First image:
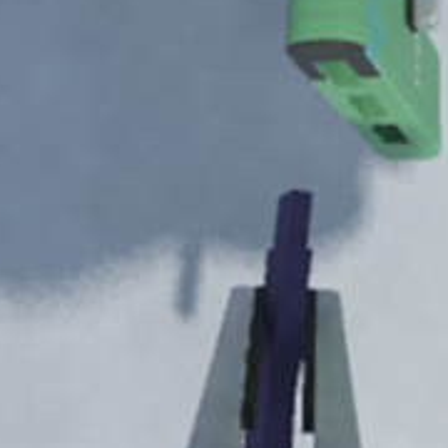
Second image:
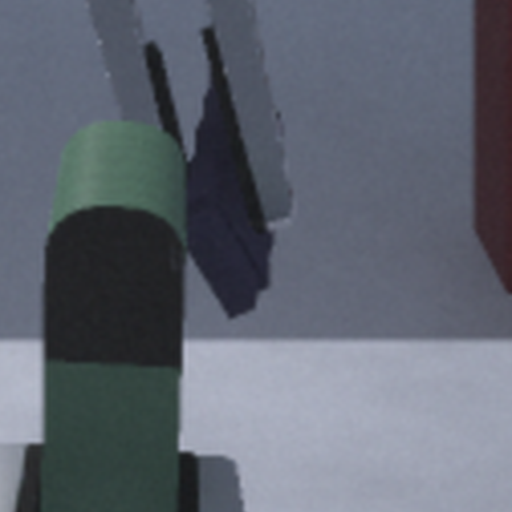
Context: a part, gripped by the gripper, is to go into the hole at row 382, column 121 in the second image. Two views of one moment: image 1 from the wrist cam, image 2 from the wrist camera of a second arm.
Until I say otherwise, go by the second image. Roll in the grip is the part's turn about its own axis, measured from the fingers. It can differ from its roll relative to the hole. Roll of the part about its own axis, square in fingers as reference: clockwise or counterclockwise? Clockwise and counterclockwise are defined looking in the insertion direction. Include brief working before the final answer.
Across its tip, its midline runs from [207, 284] to [231, 272]
Square in the fingers, that would run from [206, 281] to [233, 275]
So it's rolled about 14° clockwise
=> Clockwise
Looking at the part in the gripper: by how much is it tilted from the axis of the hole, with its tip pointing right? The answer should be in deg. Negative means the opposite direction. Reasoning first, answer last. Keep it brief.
Tip at [219, 278]
30 mm back along its center line: [232, 195]
If it were straight, that would be at [215, 184]
The difference has a component of 16.8 px right
At about 6.63 px/mm, that's 16.8 / 6.63 = 2.5 mm
Its rear end leans asin(2.5 / 30) = 5° that way, so its tip points left
=> -5
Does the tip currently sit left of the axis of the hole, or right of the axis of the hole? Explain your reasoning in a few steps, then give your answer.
Tip at [219, 278], hole at [121, 382]
Gap along the axis ≈ 18.5 mm
Pushed straight in, it lands at [223, 349]
Its miss has a component of 101.7 px right
Scale that way ≈ 8.09 px/mm
Offset = 101.7 / 8.09 = 12.6 mm
=> Right
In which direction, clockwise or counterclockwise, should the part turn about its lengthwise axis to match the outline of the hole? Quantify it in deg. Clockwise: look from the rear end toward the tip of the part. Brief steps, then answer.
Across its tip, its midline runs from [207, 284] to [231, 272]
Matched to the hole, that would run from [205, 276] to [233, 279]
So it's rolled about 33° clockwise
=> 33° counterclockwise
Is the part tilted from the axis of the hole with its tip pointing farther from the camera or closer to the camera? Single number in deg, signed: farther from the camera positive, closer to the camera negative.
-3
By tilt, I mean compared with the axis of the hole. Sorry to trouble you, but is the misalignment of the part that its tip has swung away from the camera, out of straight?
No
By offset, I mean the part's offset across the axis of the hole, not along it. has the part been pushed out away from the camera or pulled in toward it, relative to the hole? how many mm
pulled in toward the camera, 5.2 mm
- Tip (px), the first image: [295, 194]
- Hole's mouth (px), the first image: [367, 107]
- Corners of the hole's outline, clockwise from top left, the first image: [344, 96], [372, 95], [389, 117], [363, 118]
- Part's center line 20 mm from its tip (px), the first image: [283, 304]
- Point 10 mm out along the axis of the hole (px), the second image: [123, 341]
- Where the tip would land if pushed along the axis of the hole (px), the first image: [300, 101]
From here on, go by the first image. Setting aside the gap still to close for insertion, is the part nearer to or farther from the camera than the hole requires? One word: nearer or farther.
nearer
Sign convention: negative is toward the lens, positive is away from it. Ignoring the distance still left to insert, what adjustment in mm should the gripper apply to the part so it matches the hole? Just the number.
1.4
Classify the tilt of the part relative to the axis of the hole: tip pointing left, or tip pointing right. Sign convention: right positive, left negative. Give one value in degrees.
+4
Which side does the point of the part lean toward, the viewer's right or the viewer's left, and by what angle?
The viewer's right, 4°
